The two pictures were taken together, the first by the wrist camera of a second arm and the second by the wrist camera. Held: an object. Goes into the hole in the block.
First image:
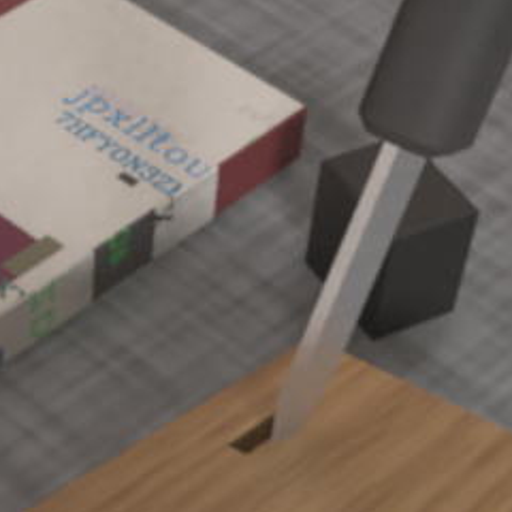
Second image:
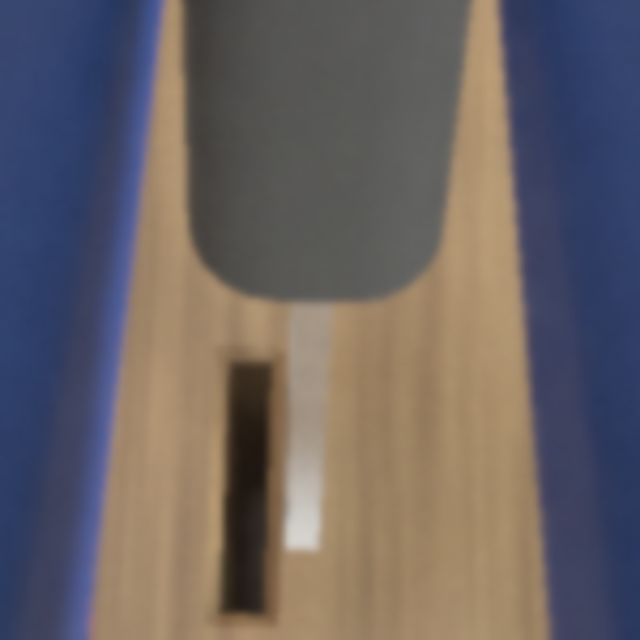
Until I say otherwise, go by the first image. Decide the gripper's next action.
Tilt the object's tail end 3° left and 6° toward the camera, pivoting on its tip. Shift the object 3.9 mm left and 0.8 mm away from the camera. Then slide it straight in.
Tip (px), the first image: (284, 437)
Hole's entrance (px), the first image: (259, 430)
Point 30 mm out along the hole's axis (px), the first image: (321, 253)
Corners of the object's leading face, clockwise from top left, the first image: (270, 440), (291, 430), (297, 433), (276, 444)
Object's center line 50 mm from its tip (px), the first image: (415, 127)
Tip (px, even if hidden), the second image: (302, 474)
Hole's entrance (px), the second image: (246, 481)
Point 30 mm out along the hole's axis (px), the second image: (234, 351)
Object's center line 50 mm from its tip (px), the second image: (317, 132)
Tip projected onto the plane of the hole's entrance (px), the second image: (302, 476)
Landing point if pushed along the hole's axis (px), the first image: (283, 440)
